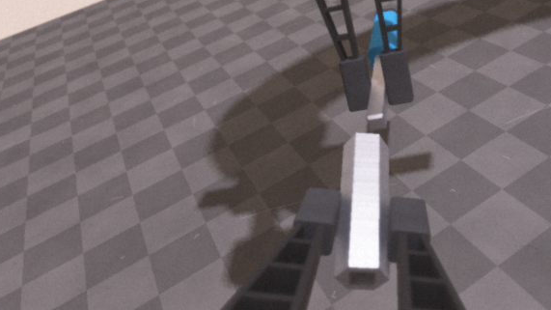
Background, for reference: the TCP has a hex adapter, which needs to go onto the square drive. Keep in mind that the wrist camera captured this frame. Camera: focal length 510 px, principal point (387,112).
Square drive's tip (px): (376,123)
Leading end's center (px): (366,146)
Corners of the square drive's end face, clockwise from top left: (367,118), (381,116), (384,129), (370,131)
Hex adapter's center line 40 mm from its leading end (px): (362,263)
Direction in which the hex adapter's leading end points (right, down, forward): [-0.01, -0.71, 0.70]
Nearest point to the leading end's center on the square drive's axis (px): (372,161)
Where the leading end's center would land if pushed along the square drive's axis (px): (371,110)
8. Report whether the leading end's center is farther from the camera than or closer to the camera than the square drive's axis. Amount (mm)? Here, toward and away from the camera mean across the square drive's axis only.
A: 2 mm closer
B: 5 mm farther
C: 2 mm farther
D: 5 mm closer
D
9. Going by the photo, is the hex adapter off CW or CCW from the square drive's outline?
It's off 17° CW.
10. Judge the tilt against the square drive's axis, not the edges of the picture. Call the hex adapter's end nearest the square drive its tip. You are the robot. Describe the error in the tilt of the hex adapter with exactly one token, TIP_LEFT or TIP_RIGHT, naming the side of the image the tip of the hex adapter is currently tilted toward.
TIP_LEFT
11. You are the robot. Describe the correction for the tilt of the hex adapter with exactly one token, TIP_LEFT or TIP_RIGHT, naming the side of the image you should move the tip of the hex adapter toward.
TIP_RIGHT
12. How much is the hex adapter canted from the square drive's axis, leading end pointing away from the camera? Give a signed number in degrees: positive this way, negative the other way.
-17
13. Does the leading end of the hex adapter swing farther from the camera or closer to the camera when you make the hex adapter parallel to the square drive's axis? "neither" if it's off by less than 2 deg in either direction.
Farther
